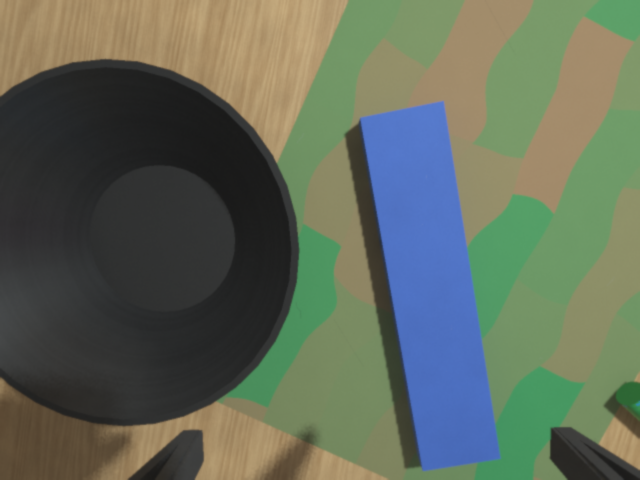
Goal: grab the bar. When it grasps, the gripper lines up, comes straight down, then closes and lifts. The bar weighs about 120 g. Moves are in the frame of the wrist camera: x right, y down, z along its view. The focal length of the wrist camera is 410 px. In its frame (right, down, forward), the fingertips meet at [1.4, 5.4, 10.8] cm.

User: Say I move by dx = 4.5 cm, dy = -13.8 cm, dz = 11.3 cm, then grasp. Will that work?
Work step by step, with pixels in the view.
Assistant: Open fingertips: [345, 86] and [514, 81]
Their height above the table: 0.6 cm
Way in: clear.
Between the pads: nothing. They close 0.7 cm to the side of it.
Answer: No

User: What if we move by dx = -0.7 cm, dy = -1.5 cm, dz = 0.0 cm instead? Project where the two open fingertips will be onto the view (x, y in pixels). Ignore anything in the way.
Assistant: [176, 387] and [521, 384]
